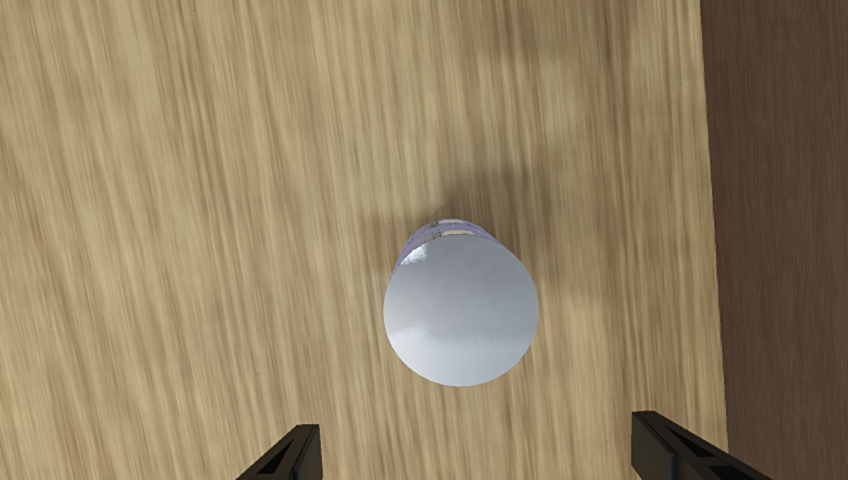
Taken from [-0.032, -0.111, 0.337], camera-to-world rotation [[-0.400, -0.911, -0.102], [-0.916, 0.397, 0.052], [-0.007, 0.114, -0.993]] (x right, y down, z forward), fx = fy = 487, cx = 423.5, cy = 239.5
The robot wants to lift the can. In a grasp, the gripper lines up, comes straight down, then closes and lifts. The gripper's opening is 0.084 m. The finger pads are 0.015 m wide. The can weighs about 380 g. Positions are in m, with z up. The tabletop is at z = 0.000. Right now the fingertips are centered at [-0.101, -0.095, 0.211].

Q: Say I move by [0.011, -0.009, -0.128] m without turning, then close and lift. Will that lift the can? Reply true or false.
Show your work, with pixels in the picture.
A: Open fingertips: [380, 294] and [539, 287]
Their height above the table: 0.083 m
Way in: clear.
The fingers overlap it by 0.027 m from their tips.
Width at the pads: 0.073 m
Once gripped, the pads press on it head-on.
Weight: about 380 g
Center of mass: [454, 287], 0.004 m horizontally from the middle of where it's gripped
The pads can hold that.
Answer: true
